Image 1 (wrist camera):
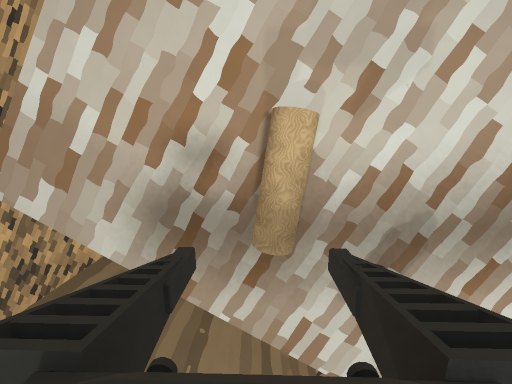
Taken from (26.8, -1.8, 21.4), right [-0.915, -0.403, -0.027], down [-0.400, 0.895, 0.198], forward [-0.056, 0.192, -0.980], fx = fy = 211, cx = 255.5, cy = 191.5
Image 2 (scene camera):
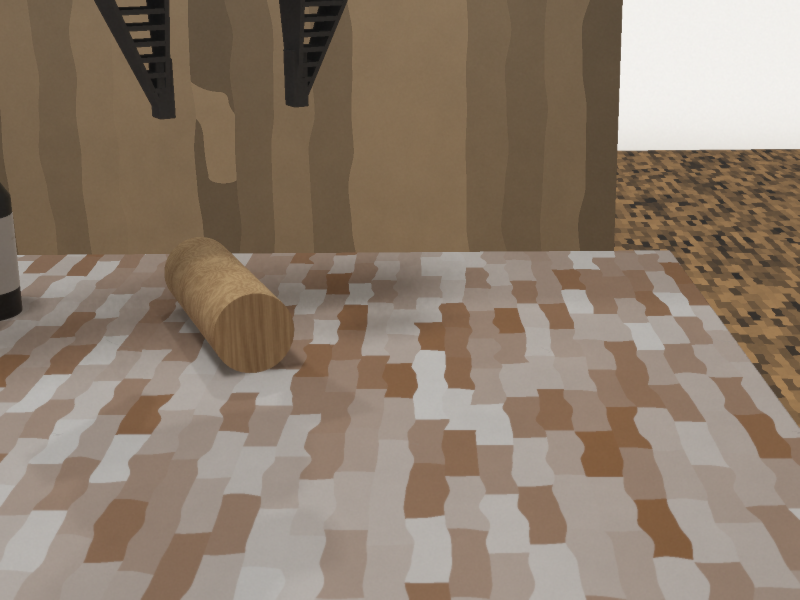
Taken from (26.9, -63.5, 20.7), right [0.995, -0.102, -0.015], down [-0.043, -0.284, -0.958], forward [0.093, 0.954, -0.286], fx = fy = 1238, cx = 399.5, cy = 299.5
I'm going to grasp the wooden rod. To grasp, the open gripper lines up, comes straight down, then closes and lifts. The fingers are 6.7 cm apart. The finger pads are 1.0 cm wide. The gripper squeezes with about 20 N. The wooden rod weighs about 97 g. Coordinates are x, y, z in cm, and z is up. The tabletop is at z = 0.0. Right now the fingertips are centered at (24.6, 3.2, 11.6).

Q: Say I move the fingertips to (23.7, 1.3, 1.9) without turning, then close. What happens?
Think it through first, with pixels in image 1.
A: Open fingertips: (242, 193) and (314, 193)
Their height above the table: 1.9 cm
Way in: clear.
The fingers overlap it by 2.1 cm from their tips.
Width at the pads: 4.2 cm
Once gripped, the pads press on it about 10° from head-on.
Weight: about 97 g
Center of mass: (283, 182), 1.0 cm horizontally from the middle of where it's gripped
The pads can hold that.
Answer: It's held firmly, and lifts cleanly.

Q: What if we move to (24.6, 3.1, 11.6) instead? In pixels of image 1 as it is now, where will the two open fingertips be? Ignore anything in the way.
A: (196, 256) and (329, 257)

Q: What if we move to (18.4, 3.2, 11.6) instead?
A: (305, 303) and (434, 305)
